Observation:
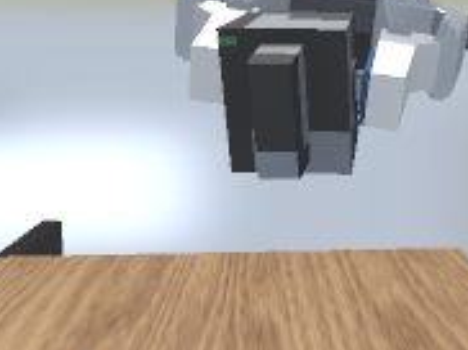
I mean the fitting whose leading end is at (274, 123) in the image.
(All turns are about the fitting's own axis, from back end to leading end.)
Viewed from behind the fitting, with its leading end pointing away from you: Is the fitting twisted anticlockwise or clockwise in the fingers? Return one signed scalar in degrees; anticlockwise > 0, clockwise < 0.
-9
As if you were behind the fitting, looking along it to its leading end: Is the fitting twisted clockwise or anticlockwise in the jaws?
clockwise
